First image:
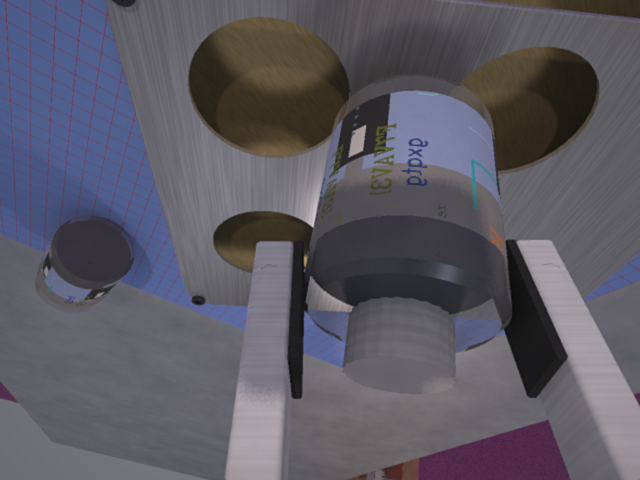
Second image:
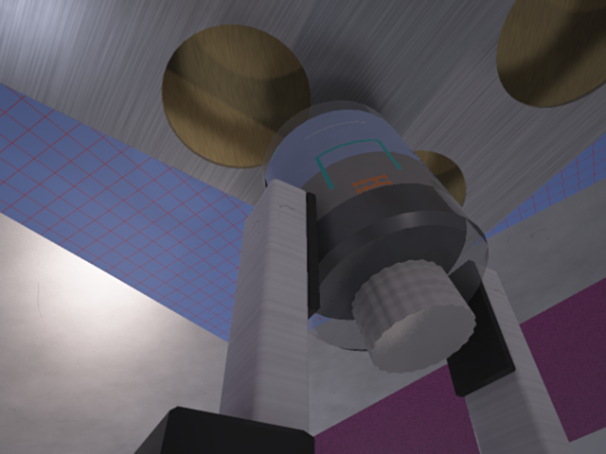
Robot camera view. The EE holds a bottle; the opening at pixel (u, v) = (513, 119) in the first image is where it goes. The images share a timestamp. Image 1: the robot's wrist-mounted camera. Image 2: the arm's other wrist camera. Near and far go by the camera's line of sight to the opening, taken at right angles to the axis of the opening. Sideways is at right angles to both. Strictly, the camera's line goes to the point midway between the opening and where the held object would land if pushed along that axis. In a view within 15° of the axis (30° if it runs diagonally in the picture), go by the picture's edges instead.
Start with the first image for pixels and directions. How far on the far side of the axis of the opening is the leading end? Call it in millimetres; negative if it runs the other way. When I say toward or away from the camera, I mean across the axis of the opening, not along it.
-16
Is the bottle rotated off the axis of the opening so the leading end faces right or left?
right
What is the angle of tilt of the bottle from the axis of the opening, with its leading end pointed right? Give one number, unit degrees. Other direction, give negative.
8.7
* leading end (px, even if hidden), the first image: (409, 137)
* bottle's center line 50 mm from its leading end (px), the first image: (402, 292)
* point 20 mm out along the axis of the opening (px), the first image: (532, 166)
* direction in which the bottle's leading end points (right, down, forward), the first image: [0.15, -0.82, 0.55]
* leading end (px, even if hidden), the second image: (328, 163)
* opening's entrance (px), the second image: (238, 104)
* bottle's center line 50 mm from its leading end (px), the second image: (387, 273)
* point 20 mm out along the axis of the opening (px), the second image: (234, 133)
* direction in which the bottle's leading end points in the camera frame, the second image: [-0.23, -0.63, 0.75]
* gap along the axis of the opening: 10 mm
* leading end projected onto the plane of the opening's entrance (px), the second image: (325, 149)
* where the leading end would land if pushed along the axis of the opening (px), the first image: (406, 116)
